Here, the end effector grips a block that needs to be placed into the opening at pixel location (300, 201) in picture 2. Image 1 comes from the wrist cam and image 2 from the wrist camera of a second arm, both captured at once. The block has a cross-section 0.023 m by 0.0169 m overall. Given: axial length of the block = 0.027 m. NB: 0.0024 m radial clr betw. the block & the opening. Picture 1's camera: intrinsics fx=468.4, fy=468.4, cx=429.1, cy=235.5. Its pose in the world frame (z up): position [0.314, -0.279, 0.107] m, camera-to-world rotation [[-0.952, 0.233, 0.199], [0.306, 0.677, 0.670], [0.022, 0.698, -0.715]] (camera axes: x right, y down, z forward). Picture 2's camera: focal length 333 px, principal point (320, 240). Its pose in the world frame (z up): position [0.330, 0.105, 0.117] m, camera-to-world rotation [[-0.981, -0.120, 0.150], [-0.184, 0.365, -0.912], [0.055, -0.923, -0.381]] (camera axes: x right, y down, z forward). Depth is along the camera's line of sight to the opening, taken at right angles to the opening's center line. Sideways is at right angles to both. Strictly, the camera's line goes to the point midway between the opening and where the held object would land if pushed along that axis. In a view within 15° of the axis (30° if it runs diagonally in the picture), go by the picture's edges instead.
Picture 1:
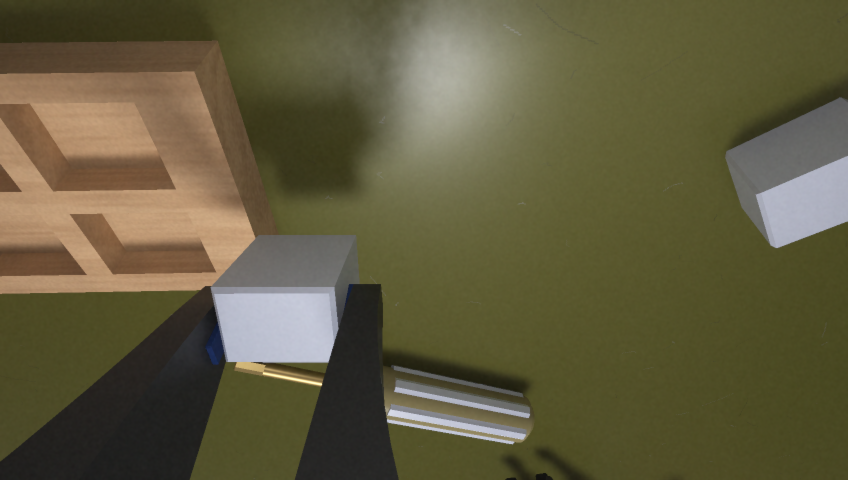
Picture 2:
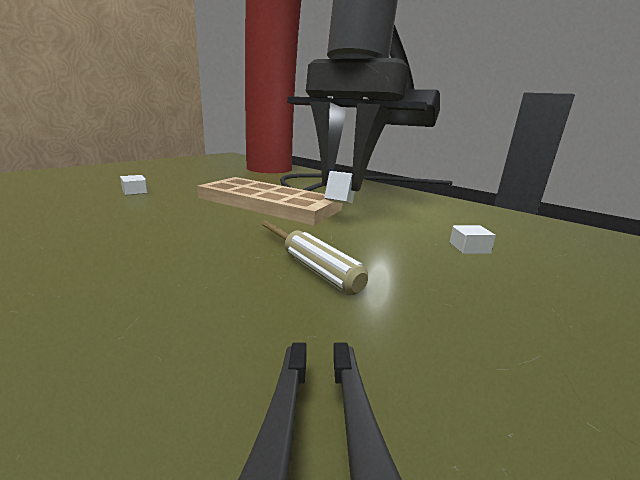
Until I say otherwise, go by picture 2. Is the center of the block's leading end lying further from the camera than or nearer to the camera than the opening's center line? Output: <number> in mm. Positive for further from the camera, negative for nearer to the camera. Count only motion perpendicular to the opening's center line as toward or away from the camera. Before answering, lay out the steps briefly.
Picture 2: leading end at (338, 201), opening at (300, 201)
Picture 1: leading end at (311, 265), opening at (147, 245)
Let g be the gap along the axis, d the offset away from picture 2's camera, and s the offset to the right in picture 2
s ≈ 38.0 mm
In picture 2 it looks 1.7 mm out along the axis: 0.96 g + 0.28 d - 0.02 s = 1.7
In picture 1 it looks 33.1 mm across the axis (right is positive): -0.92 d + 0.39 s = 33.1
Solving: g = 8.4 mm, d = -19.9 mm
=> -19.9

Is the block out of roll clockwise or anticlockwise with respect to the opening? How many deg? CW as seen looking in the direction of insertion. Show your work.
Across its leading end, its midline runs from (328, 200) to (348, 203)
Matched to the opening, that would run from (328, 200) to (348, 203)
So it's rolled about 0°
=> 0 degrees

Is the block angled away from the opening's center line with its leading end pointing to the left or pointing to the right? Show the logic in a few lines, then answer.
Leading end at (338, 201)
20 mm back along its center line: (342, 181)
If it were straight, that would be at (339, 181)
The difference has a component of 3.0 px to the right
At about 1.05 px/mm, that's 3.0 / 1.05 = 2.9 mm
Its rear end leans asin(2.9 / 20) = 8° that way, so its leading end points to the left
=> left

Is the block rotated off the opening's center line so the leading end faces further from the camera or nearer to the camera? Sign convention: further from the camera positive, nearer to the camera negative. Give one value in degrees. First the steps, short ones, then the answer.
If it were straight, the block would be seen about 74° from end-on
It's seen about 95° from end-on
Its rear end leans 95 - 74 = 21° further from the camera, so its leading end points nearer to the camera
=> -21
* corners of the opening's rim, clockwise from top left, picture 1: (69, 214), (187, 212), (216, 272), (112, 274)
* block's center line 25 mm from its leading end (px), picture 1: (280, 322)
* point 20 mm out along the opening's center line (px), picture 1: (111, 308)
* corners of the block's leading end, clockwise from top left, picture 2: (325, 198), (345, 202), (350, 204), (331, 201)
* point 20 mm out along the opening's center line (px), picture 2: (300, 182)
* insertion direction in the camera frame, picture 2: [-0.05, 0.92, 0.38]
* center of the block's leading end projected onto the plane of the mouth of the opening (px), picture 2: (337, 209)
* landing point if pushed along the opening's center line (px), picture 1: (316, 242)
